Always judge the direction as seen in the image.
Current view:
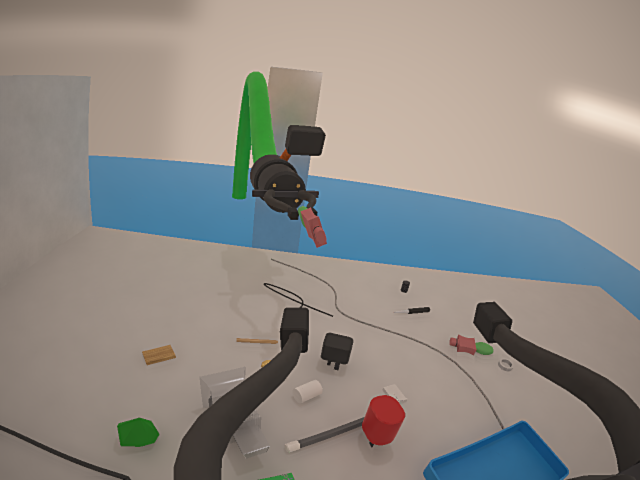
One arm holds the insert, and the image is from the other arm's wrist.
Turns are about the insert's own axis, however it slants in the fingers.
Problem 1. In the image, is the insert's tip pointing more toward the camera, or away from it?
Toward

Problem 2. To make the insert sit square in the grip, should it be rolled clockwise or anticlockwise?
Clockwise
